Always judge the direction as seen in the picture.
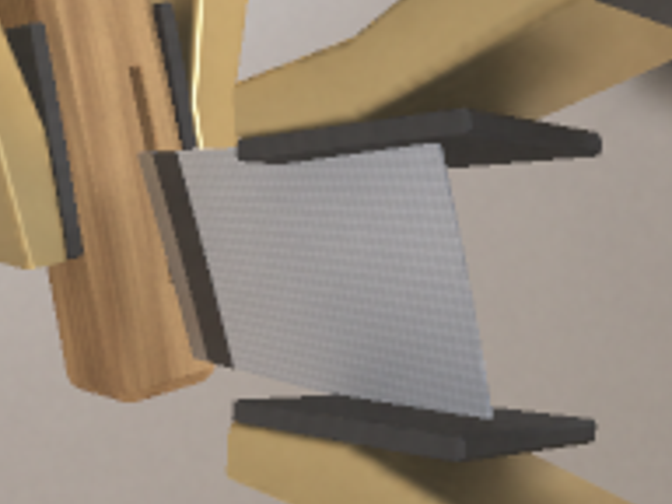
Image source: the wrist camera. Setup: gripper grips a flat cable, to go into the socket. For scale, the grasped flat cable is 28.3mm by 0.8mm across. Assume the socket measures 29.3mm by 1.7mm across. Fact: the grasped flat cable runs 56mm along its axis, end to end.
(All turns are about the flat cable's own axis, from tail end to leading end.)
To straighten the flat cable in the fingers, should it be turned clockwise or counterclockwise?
clockwise

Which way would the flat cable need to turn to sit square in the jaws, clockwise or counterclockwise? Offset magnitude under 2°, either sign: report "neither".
clockwise

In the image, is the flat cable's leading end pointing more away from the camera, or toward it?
away
